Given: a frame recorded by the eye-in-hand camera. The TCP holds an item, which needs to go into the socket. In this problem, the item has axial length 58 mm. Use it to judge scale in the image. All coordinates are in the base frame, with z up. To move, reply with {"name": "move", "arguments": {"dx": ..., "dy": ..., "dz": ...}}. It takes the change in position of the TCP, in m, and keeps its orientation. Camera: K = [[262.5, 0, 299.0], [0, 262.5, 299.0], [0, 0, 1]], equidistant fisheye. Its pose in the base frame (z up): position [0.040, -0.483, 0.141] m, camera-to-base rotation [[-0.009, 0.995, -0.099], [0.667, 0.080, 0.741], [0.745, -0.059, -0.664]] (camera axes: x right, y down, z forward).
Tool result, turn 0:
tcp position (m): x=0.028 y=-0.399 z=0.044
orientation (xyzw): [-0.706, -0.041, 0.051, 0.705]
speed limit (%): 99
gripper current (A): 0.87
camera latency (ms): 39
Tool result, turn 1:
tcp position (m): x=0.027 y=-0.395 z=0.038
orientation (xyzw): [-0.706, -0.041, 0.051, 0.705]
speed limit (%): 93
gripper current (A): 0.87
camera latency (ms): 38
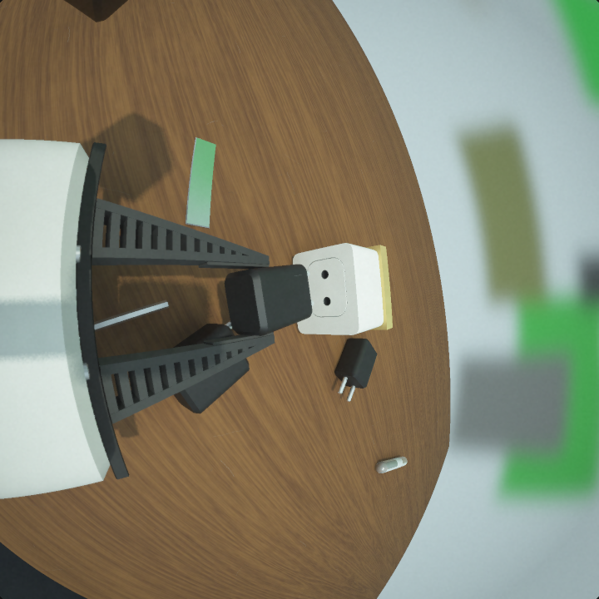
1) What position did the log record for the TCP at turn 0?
x=0.028 y=-0.399 z=0.044
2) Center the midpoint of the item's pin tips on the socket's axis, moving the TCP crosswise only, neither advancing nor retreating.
{"name": "move", "arguments": {"dx": 0.000, "dy": 0.000, "dz": -0.002}}
